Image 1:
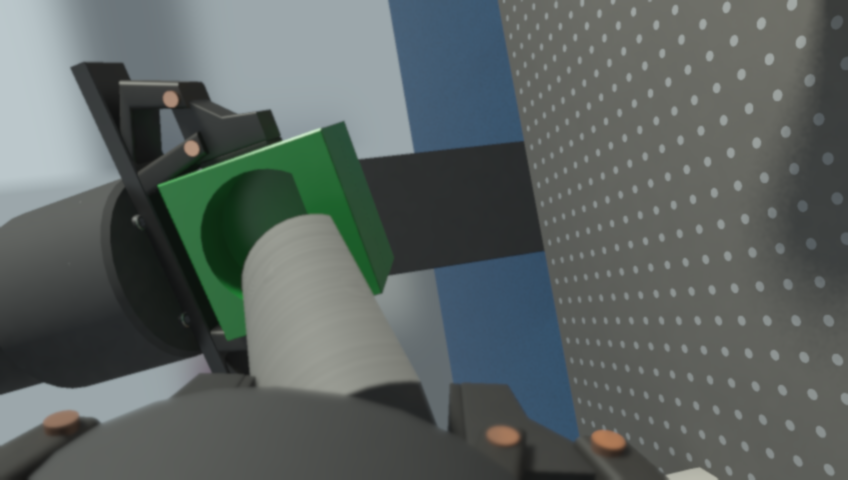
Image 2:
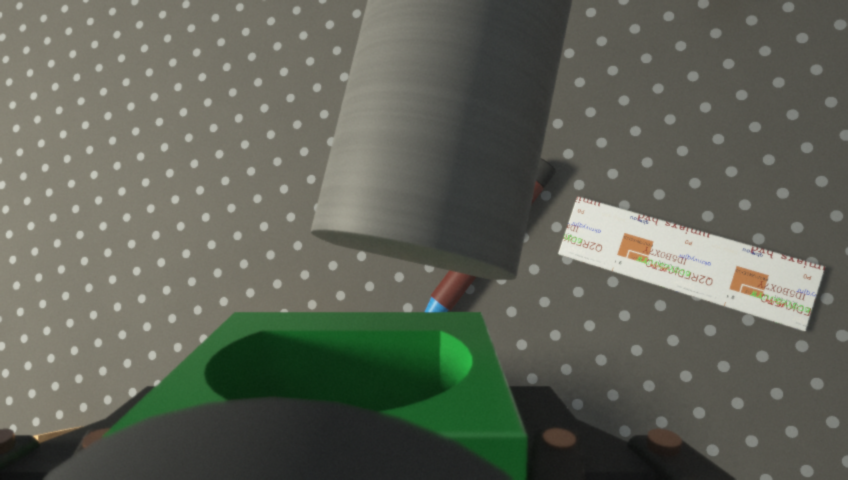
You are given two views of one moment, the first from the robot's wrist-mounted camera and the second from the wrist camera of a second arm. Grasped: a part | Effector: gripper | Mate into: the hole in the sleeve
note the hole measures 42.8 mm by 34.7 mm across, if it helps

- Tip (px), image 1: (313, 279)
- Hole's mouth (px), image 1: (271, 240)
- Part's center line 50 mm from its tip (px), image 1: (349, 379)
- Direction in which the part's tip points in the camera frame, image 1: [-0.30, -0.36, 0.88]
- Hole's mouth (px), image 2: (341, 356)
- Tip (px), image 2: (413, 256)
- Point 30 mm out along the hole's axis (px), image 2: (337, 173)
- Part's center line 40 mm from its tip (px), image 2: (459, 51)
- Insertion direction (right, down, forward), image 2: [0.00, 0.98, 0.18]
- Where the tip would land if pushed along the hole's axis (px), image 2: (413, 332)
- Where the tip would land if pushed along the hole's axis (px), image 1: (323, 264)
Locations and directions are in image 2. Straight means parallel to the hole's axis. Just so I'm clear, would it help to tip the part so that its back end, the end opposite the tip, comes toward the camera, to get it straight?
Yes
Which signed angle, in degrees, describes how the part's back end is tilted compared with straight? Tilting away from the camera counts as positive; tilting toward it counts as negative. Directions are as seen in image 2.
+17°
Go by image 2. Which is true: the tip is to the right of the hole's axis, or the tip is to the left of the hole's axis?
Right
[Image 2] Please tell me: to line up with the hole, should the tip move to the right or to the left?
Left
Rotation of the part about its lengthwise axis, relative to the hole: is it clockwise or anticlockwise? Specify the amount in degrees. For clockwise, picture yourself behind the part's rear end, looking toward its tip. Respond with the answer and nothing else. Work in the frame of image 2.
0°
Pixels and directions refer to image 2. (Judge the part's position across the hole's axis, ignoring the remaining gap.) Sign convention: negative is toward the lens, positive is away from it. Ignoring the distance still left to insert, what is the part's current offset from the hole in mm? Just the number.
11
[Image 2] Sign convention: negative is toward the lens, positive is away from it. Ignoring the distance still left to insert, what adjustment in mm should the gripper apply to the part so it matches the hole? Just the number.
-11
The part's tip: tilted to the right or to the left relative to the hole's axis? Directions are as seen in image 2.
Left
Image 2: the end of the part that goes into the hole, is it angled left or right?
left
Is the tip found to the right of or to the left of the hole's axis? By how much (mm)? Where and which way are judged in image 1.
Right, 15 mm
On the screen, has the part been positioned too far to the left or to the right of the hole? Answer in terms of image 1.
It has been positioned too far to the right.
